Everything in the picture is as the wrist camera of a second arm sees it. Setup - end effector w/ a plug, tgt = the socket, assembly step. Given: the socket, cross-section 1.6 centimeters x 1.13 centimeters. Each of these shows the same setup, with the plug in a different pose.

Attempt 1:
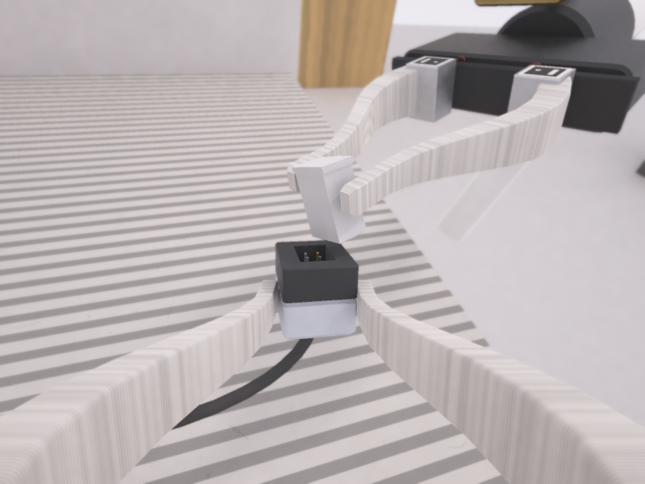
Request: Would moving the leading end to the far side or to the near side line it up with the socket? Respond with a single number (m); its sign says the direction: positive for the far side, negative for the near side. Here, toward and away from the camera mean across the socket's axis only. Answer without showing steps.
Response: -0.0014
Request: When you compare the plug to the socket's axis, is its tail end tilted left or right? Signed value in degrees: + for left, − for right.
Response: 15
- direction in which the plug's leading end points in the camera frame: [0.24, 0.91, 0.33]
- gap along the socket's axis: 0.0061 m

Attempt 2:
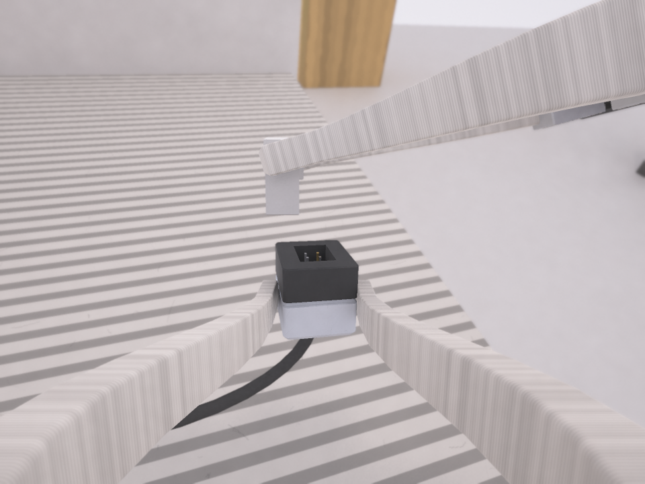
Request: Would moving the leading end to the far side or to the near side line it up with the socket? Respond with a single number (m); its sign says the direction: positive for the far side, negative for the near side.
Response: -0.0123
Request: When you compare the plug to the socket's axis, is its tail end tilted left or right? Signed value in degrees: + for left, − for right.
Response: 0
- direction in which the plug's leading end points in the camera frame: [-0.02, 0.96, 0.29]
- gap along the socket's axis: 0.0114 m
